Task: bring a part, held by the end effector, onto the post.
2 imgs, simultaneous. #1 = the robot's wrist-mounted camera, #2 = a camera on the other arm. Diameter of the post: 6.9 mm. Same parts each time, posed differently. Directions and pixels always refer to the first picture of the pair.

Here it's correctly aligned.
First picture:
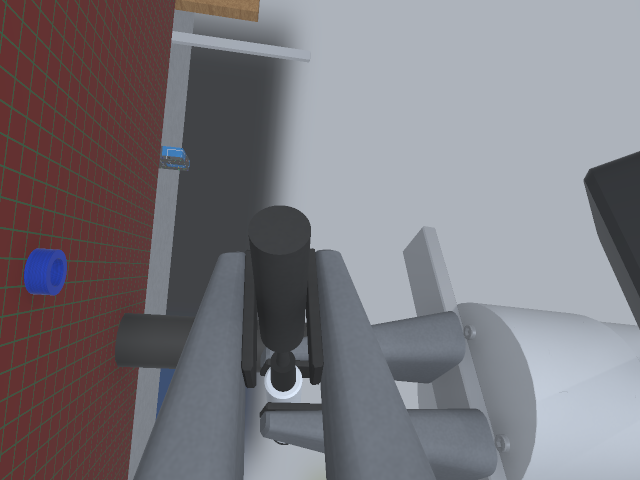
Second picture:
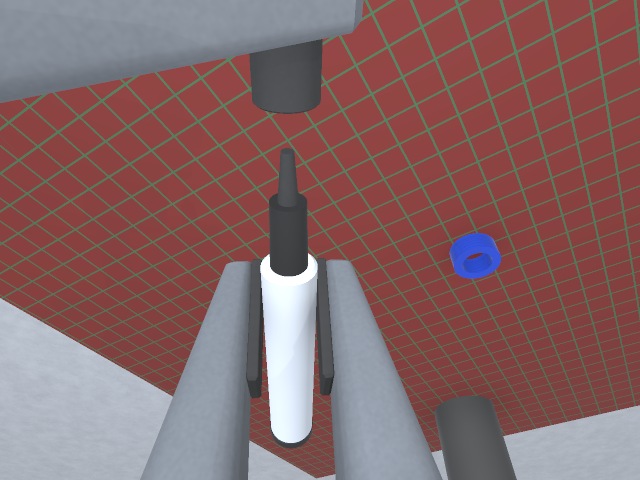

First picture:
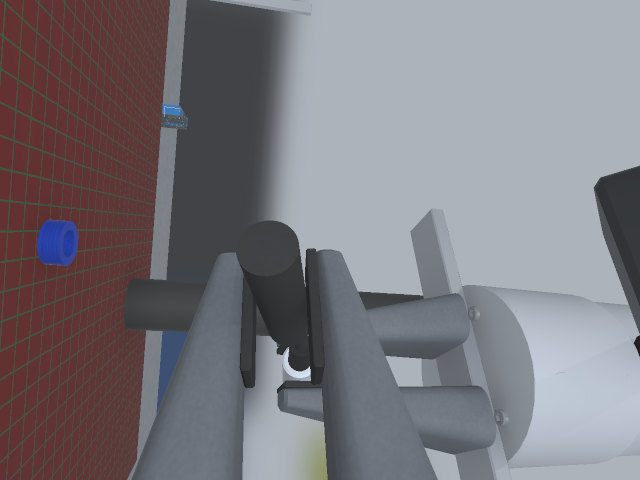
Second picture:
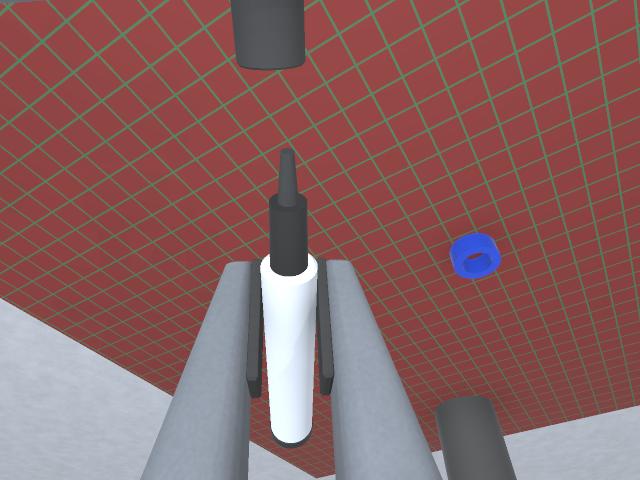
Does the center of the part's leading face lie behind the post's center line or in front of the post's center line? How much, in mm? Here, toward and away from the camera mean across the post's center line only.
in front, 2 mm

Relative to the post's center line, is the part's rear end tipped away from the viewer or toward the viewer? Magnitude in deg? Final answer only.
toward, 2°

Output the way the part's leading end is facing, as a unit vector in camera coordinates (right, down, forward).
[0.03, 0.49, 0.87]

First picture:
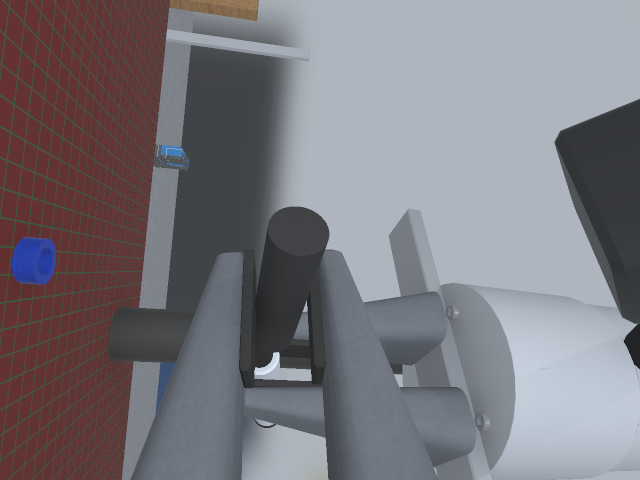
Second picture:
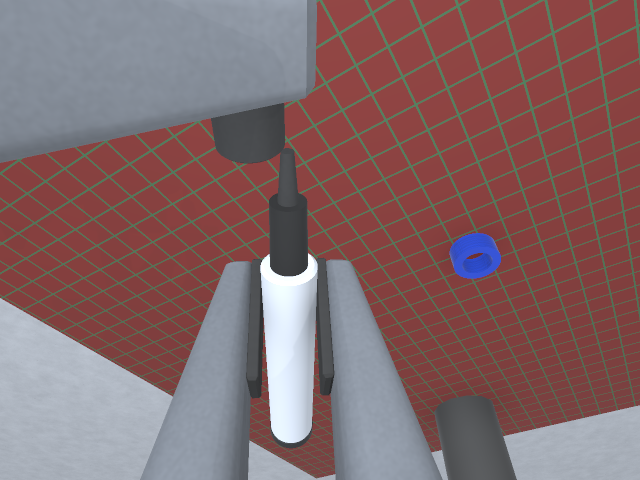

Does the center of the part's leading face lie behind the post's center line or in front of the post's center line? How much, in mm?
in front, 5 mm

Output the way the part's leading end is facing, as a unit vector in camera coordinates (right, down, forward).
[-0.20, 0.59, 0.78]

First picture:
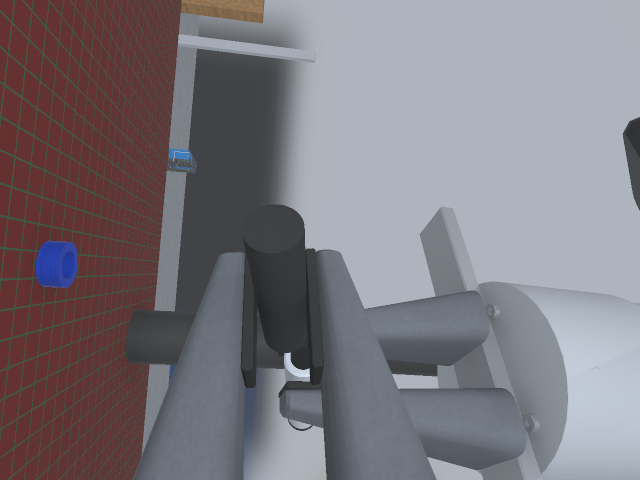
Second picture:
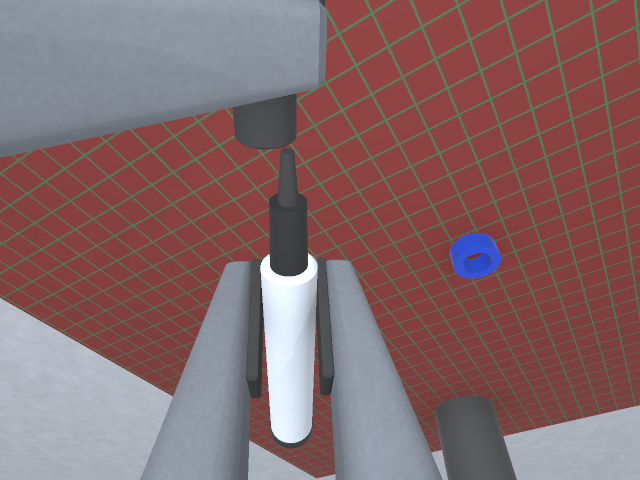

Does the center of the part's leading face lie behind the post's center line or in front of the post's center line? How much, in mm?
in front, 3 mm

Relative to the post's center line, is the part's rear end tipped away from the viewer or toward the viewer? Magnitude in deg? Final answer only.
0°

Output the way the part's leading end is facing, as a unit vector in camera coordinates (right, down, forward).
[-0.01, 0.60, 0.80]

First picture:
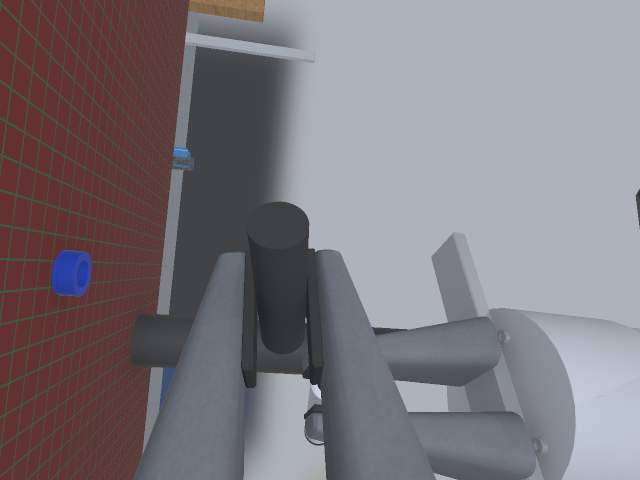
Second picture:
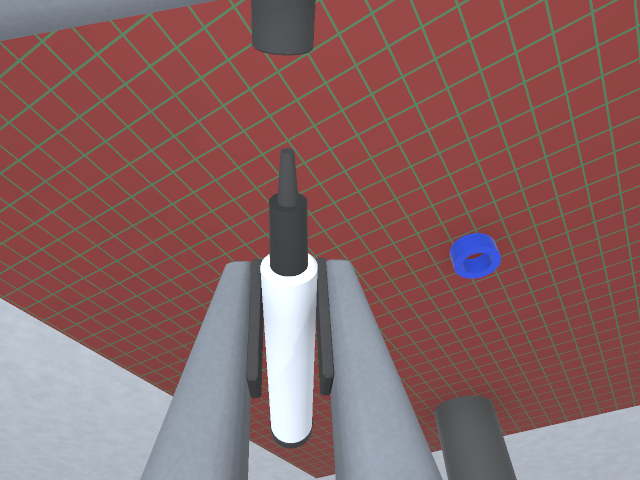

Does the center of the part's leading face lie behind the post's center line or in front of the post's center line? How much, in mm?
in front, 2 mm

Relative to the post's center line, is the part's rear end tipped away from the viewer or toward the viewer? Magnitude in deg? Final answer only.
away, 2°

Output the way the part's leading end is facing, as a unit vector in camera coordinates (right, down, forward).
[-0.04, 0.62, 0.78]
